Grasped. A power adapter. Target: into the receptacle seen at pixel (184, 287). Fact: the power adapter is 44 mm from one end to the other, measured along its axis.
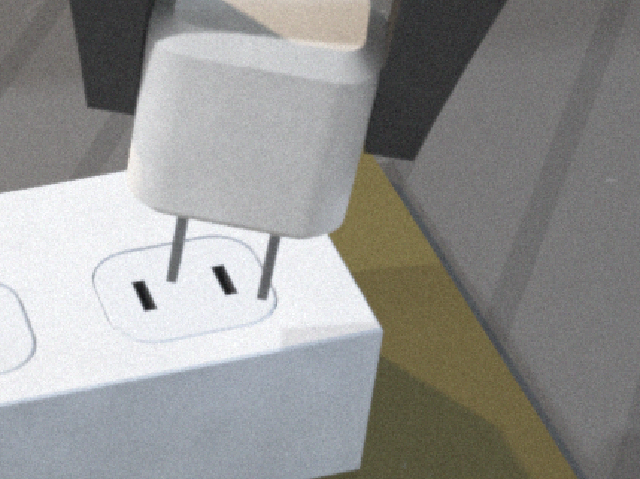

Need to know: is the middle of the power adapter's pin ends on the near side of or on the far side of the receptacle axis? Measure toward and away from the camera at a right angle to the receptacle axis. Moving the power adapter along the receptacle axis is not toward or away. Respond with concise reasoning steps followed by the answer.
Leading end at (218, 278), receptacle at (184, 287)
Gap along the axis ≈ 15.2 mm
Pushed straight in, it lands at (212, 355)
Its miss has a component of 66.0 px to the near side
Scale that way ≈ 4.65 px/mm
Offset = 66.0 / 4.65 = 14.2 mm
=> near side
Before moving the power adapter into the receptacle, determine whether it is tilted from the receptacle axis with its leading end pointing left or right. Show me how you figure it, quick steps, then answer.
Leading end at (218, 278)
30 mm back along its center line: (253, 102)
If it were straight, that would be at (233, 106)
The difference has a component of 20.4 px right
At about 7.85 px/mm, that's 20.4 / 7.85 = 2.6 mm
Its top leans asin(2.6 / 30) = 5° that way, so its leading end points left
=> left
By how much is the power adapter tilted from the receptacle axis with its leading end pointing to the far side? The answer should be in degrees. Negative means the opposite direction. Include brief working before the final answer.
If it were straight, the power adapter would be seen about 48° from end-on
It's seen about 51° from end-on
Its top leans 51 - 48 = 3° to the far side, so its leading end points to the near side
=> -3
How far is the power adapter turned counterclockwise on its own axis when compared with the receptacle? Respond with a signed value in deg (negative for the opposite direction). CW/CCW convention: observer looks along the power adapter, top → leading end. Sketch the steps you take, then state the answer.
Across its leading end, its midline runs from (168, 269) to (268, 288)
Matched to the receptacle, that would run from (170, 284) to (266, 273)
So it's rolled about 27° clockwise
=> -27
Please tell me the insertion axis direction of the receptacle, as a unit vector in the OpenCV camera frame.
[0.04, 0.70, 0.72]
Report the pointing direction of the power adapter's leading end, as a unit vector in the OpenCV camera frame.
[-0.05, 0.72, 0.69]
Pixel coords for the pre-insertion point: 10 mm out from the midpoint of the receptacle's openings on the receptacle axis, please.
(187, 237)
